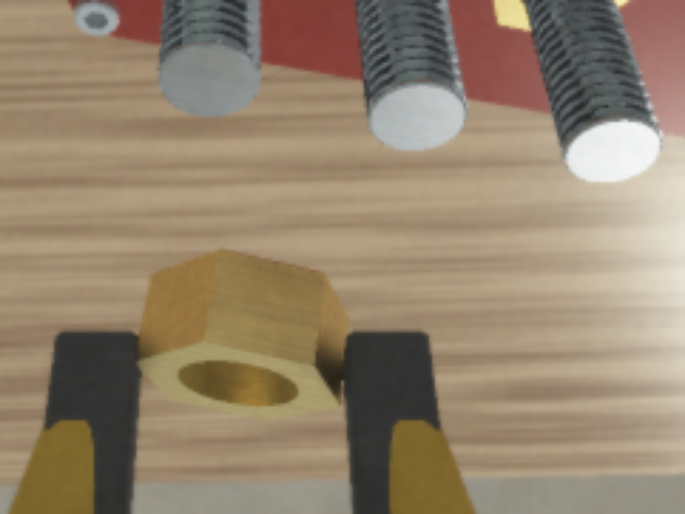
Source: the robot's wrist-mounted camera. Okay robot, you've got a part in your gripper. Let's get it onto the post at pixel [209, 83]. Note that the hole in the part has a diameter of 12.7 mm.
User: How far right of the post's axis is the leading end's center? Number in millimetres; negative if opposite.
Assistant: +5
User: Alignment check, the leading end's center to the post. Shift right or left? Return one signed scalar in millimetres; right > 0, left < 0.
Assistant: -5
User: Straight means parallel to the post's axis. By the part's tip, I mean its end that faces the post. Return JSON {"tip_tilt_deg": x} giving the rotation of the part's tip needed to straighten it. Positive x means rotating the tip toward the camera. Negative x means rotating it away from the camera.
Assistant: {"tip_tilt_deg": -11.7}
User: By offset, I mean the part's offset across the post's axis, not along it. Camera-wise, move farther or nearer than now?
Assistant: Nearer
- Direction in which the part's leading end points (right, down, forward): [0.14, -0.84, 0.53]
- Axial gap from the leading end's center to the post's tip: 20 mm
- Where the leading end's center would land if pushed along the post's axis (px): (250, 157)
